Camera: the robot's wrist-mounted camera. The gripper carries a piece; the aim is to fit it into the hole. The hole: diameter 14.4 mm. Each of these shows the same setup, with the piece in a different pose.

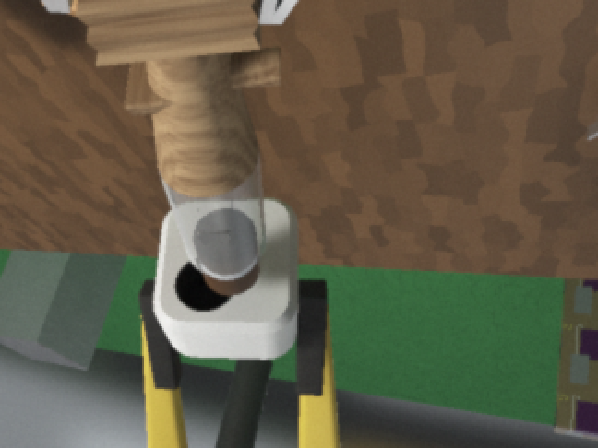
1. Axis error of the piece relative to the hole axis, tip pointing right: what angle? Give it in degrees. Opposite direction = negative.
0

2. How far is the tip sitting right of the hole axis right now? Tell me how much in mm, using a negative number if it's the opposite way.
7.2

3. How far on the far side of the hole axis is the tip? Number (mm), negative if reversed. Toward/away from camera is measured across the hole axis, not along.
-1.5

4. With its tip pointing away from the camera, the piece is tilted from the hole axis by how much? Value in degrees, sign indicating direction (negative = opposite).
0
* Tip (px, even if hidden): (231, 271)

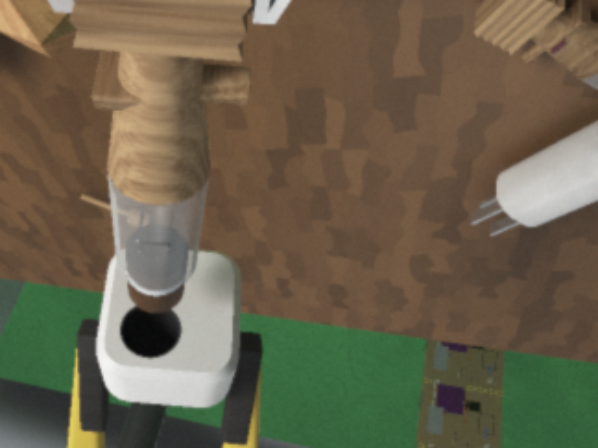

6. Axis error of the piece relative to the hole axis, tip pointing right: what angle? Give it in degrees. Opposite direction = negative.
-1

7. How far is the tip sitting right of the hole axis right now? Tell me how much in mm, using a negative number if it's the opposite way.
1.7

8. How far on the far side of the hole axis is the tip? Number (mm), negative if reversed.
5.4

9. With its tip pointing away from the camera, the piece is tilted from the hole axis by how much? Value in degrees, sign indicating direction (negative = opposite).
0
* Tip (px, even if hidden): (156, 289)
